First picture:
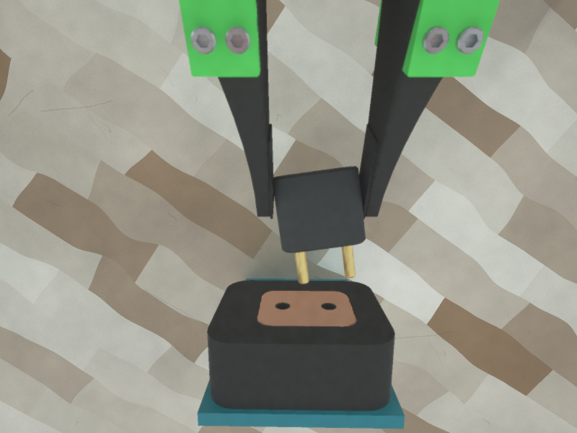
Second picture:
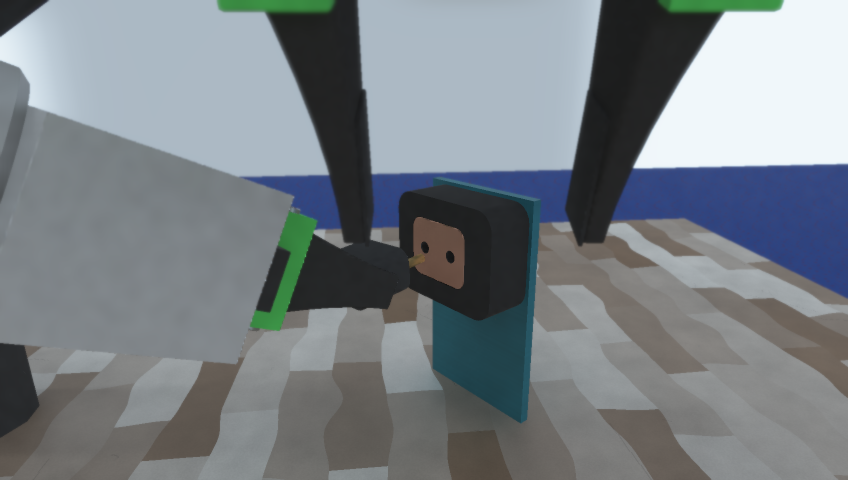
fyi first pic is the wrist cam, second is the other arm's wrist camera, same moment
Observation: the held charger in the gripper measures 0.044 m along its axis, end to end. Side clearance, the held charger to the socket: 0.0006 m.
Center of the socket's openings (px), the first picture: [305, 306]
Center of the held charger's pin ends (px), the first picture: [327, 279]
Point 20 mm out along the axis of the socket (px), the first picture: [306, 259]
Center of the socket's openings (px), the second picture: [437, 252]
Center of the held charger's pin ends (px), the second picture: [408, 253]
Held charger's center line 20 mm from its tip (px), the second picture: [378, 266]
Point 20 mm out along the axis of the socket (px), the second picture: [405, 261]
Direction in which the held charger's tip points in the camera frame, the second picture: [0.67, -0.28, 0.69]
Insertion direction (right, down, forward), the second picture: [0.77, -0.20, 0.61]
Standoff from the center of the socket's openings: 12 mm
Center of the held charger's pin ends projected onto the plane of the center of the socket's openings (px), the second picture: [426, 248]
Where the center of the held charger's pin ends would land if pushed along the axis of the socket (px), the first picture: [326, 305]
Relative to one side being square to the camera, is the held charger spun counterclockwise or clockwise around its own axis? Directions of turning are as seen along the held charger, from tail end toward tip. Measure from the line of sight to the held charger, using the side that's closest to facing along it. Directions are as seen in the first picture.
Counterclockwise
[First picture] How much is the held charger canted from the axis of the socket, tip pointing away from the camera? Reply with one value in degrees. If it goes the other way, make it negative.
-2
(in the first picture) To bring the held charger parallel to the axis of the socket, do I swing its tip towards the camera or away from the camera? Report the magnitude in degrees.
Away, 2 degrees
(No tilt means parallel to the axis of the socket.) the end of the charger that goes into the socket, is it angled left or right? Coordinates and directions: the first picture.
right
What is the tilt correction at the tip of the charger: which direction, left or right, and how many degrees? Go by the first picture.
Left, 8°
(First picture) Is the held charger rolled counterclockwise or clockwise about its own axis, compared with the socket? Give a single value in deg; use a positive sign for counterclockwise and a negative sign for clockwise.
1
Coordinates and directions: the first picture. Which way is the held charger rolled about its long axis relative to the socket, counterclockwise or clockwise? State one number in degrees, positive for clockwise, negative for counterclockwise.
-1
